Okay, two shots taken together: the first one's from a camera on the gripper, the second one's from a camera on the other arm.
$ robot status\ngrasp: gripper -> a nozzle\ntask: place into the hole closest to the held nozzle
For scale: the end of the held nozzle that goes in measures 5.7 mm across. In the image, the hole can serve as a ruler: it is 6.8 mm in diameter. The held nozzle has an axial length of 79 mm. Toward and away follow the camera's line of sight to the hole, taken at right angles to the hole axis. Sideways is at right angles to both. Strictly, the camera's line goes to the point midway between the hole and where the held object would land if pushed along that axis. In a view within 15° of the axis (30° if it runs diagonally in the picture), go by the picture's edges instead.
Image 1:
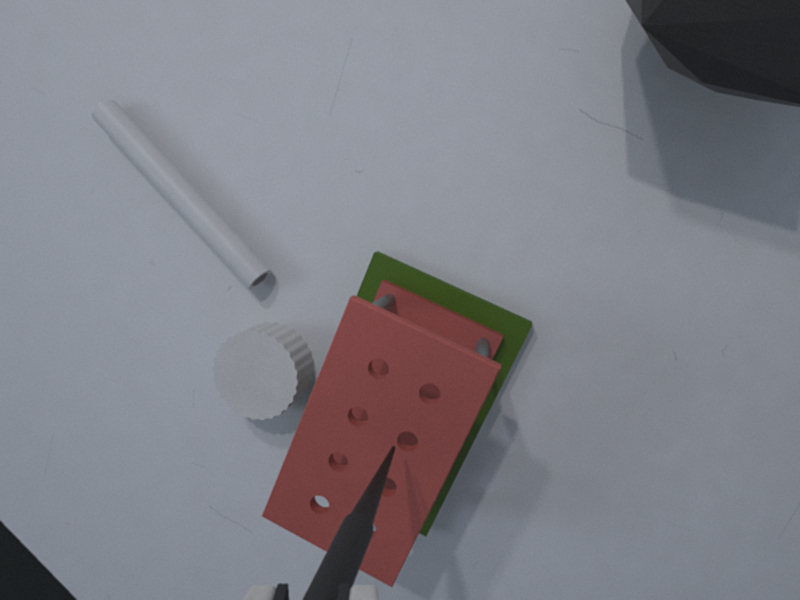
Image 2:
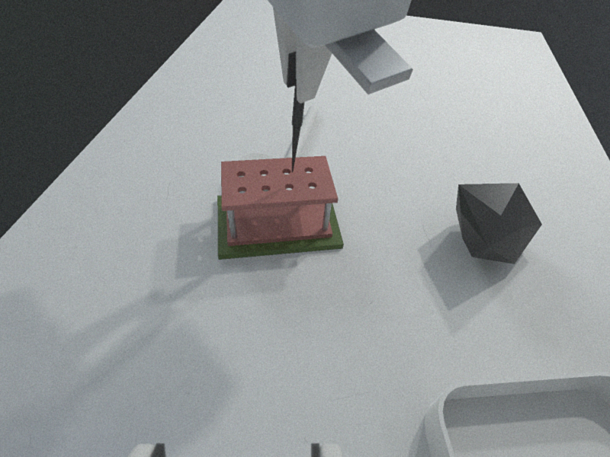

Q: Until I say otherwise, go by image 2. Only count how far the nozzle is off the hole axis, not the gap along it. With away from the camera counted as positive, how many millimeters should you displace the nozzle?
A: -3 mm
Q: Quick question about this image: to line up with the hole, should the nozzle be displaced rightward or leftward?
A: It should be displaced leftward.
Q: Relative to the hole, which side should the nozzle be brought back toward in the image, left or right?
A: Left
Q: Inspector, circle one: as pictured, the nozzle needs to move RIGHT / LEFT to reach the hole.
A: Left
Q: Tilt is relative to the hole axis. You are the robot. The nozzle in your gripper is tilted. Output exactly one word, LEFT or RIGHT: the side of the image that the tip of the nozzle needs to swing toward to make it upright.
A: RIGHT
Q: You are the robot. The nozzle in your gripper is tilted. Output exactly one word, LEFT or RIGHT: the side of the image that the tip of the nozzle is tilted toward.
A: LEFT
